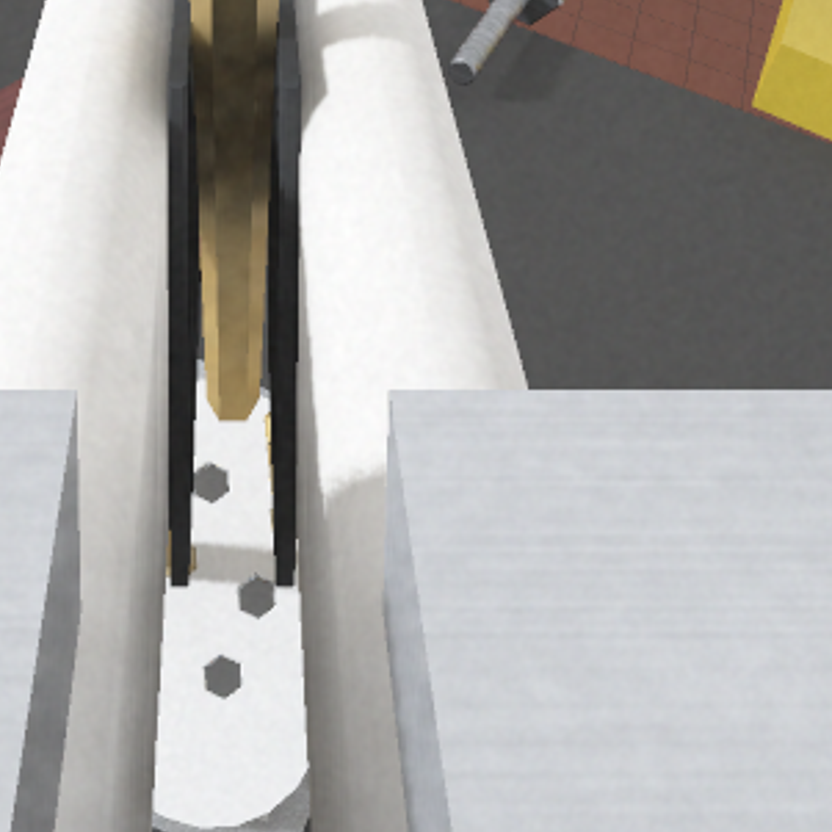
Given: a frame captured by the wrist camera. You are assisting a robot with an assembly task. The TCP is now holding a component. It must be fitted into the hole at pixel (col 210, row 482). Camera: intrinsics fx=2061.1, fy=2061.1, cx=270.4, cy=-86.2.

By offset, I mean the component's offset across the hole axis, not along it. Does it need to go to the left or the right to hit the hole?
left
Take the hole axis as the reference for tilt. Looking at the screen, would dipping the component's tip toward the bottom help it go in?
No
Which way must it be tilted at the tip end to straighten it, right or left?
right
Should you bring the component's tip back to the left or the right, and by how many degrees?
The right, 2°
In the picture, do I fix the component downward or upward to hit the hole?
Fix it upward in the picture.
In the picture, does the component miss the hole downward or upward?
It misses downward in the picture.
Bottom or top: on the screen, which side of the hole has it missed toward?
bottom
